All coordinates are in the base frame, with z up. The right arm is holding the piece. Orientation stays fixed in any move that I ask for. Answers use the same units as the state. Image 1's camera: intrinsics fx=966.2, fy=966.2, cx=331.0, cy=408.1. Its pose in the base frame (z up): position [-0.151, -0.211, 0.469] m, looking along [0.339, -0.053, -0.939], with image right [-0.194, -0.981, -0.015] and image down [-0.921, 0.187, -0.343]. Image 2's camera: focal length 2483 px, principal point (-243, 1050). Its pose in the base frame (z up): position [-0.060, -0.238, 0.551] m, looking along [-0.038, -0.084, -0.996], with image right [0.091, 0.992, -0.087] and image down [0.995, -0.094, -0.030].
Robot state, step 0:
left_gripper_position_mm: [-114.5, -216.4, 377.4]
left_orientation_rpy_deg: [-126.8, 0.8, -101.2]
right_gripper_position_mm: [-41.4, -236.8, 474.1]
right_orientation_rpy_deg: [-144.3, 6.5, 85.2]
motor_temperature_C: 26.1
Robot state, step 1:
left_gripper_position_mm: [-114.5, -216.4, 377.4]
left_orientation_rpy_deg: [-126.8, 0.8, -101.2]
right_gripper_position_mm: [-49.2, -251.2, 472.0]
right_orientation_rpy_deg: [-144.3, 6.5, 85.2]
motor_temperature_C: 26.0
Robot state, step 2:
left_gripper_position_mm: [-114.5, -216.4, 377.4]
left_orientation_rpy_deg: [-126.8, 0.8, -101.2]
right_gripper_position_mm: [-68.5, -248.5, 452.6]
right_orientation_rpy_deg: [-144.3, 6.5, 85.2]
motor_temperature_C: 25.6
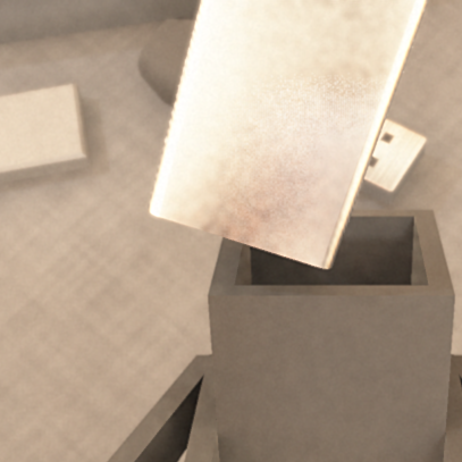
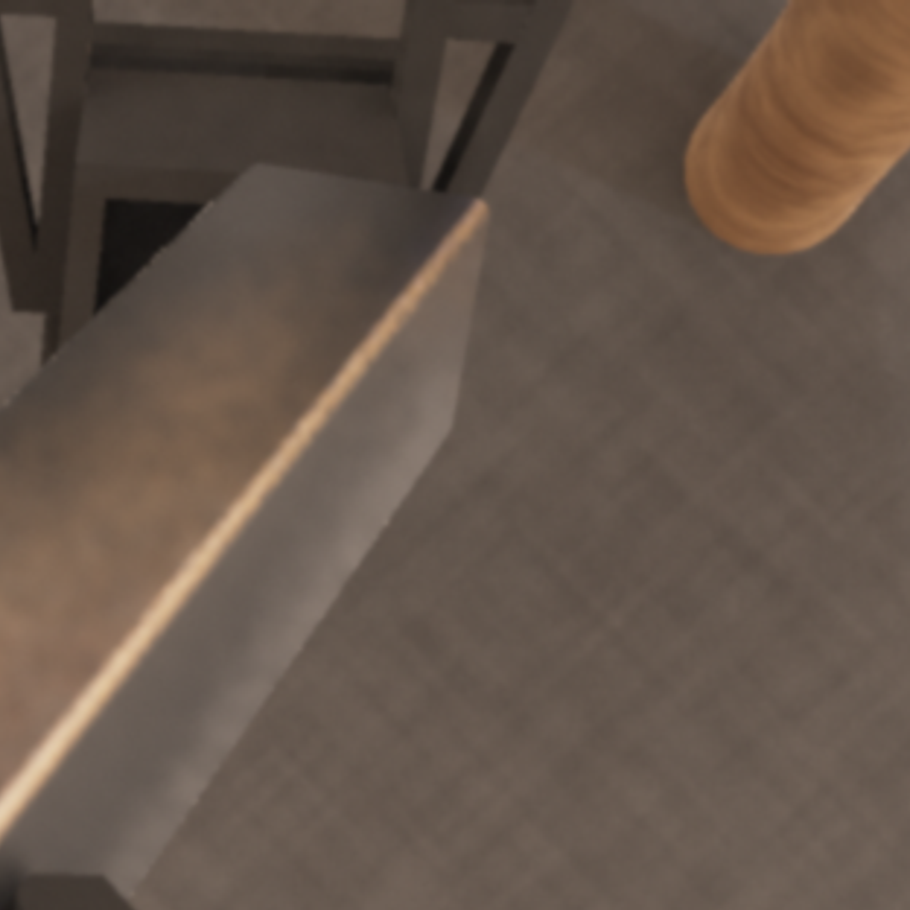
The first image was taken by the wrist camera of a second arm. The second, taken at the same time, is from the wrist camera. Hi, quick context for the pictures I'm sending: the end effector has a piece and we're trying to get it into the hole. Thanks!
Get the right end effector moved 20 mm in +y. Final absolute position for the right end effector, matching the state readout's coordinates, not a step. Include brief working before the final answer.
Now at [-68.5, -248.5, 452.6]
Move by [0.0, 20.0, 0.0]
x: -68.5 + 0.0 = -68.5
y: -248.5 + 20.0 = -228.5
z: 452.6 + 0.0 = 452.6
So: [-68.5, -228.5, 452.6]
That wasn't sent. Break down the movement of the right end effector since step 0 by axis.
[-27.1, -11.7, -21.5]
